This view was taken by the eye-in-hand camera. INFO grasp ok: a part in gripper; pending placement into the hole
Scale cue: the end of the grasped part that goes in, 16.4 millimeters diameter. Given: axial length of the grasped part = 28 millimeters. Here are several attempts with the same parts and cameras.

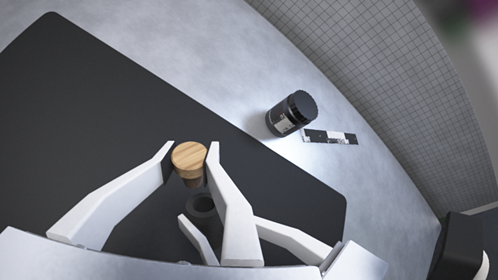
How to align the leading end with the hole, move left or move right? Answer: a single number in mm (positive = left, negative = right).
-5.4
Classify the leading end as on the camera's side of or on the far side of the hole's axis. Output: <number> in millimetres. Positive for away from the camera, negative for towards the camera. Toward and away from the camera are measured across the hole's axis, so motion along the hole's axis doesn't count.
1.6
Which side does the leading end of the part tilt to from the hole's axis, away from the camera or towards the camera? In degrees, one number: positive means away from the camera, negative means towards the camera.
16.8
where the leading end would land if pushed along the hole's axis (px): (196, 203)

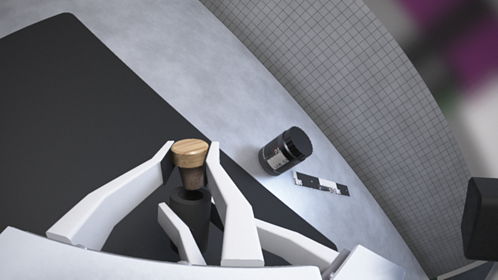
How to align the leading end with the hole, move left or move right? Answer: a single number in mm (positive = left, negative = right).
1.0
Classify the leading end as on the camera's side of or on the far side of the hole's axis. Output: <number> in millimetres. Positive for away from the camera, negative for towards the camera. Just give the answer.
5.4
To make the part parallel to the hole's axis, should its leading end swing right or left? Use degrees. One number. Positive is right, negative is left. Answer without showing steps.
-7.6
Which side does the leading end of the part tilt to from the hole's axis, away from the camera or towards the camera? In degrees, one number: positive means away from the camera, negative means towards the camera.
7.4
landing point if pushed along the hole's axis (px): (192, 191)

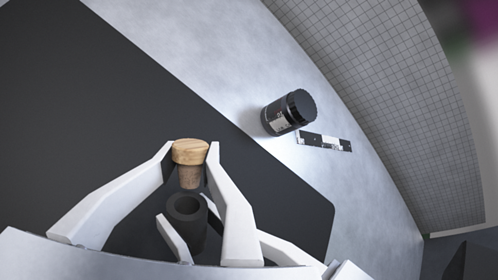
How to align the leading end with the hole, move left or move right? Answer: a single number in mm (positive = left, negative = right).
1.8
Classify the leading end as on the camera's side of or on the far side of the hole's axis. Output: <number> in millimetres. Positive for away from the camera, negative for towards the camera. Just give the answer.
9.4
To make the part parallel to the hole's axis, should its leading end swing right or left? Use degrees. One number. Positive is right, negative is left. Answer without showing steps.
1.1
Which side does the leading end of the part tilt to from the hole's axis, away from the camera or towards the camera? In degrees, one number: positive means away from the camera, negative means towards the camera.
-13.8
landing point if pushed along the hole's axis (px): (189, 195)

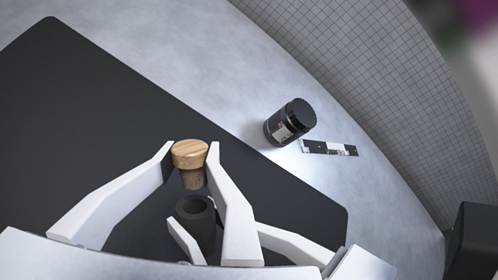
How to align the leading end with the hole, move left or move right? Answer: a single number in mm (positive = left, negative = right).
0.5
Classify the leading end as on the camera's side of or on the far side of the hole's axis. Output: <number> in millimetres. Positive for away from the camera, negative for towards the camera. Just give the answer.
2.5
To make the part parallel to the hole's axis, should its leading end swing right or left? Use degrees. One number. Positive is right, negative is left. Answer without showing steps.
0.0
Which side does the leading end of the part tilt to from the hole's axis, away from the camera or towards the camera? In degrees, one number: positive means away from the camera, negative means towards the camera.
0.0
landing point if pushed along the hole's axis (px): (195, 204)
